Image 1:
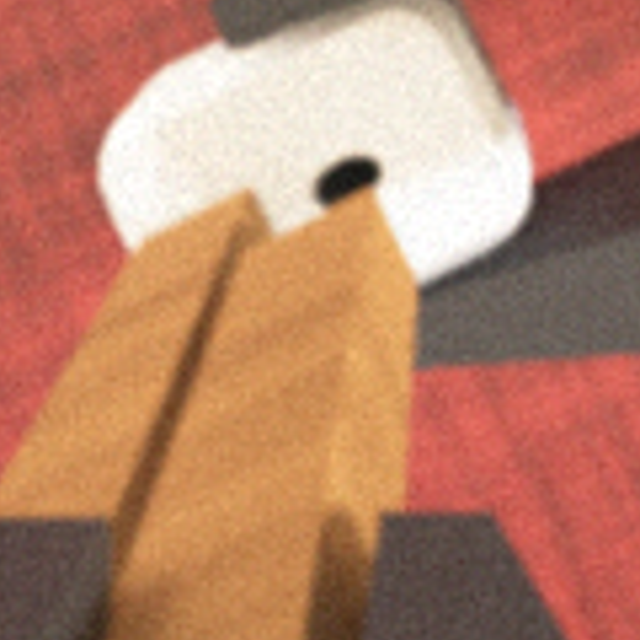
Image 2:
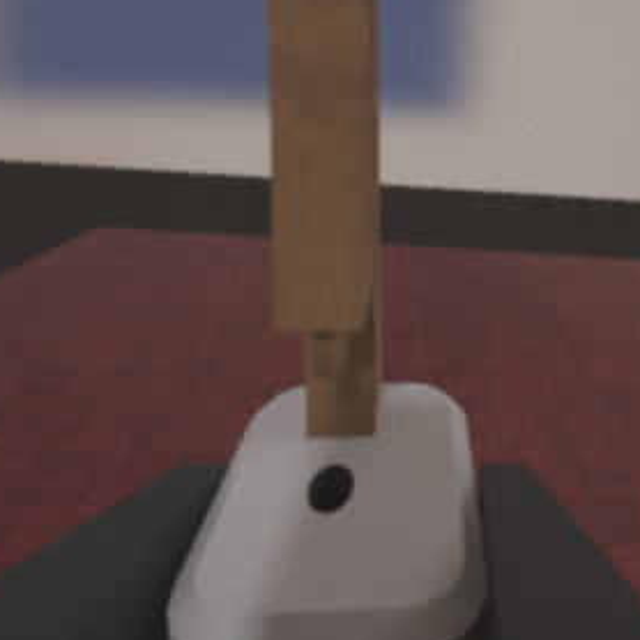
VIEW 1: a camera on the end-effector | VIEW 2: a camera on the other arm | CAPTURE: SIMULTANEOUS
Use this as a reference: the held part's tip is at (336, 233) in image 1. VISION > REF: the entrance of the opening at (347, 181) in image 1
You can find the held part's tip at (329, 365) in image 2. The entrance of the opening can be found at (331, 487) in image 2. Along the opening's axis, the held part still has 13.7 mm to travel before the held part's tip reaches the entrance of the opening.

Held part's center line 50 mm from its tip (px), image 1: (262, 583)
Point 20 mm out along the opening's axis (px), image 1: (330, 261)
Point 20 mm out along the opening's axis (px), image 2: (328, 307)
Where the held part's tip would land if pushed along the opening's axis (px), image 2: (331, 487)
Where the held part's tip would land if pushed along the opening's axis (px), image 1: (347, 181)
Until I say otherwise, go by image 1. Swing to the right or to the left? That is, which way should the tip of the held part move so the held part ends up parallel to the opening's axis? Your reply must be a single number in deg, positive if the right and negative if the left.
+0.1
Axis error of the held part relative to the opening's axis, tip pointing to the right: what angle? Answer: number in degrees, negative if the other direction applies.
-0.1
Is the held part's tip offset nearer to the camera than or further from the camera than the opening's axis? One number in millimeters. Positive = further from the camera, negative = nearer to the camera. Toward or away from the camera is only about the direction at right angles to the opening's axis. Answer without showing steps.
0.0
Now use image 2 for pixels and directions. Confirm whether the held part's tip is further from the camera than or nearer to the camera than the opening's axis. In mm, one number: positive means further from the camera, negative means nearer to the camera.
0.0
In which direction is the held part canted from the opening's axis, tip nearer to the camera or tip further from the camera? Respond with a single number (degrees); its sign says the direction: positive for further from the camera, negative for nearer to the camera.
0.0
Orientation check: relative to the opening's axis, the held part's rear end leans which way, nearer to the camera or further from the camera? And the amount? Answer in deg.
0.0 degrees
